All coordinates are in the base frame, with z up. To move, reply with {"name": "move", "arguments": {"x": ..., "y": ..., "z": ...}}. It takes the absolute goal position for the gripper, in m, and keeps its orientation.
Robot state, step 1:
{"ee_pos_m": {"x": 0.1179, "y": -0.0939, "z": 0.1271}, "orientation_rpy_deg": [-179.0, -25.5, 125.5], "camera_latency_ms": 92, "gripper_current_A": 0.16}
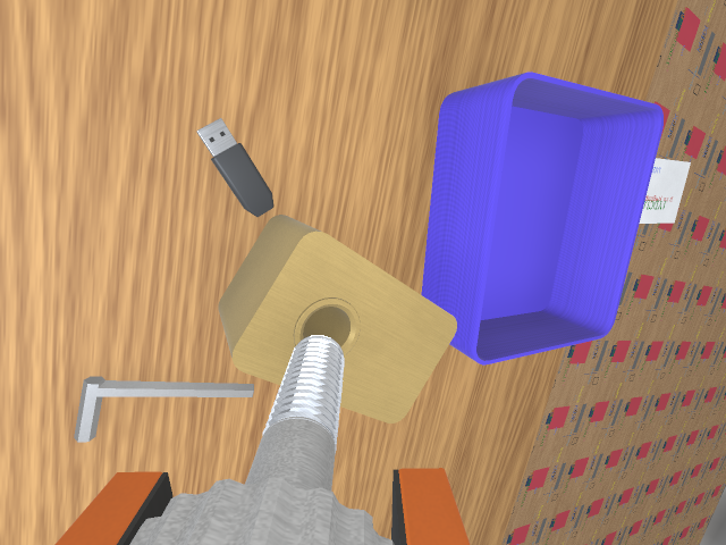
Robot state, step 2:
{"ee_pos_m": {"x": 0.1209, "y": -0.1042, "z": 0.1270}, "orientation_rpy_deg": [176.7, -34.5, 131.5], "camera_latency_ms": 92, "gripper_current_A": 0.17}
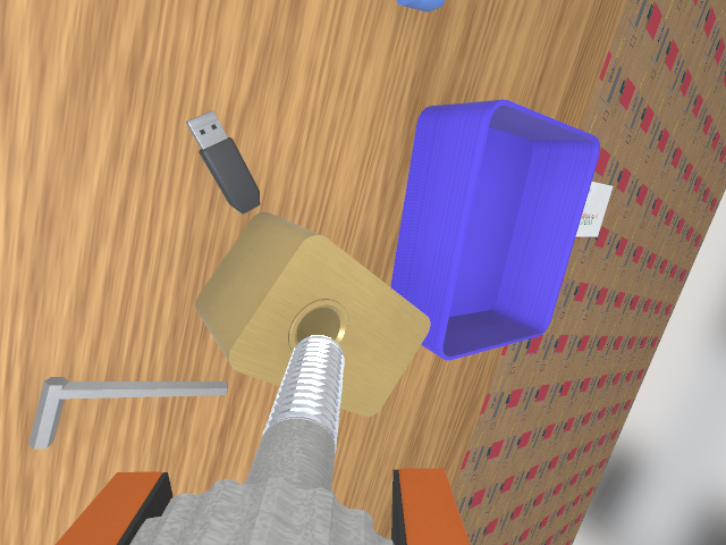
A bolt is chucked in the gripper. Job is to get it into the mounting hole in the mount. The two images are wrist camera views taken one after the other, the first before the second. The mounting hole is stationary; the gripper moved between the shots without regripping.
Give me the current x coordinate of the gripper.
0.1209
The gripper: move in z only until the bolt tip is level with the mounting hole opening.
{"name": "move", "arguments": {"x": 0.1209, "y": -0.1042, "z": 0.1106}}
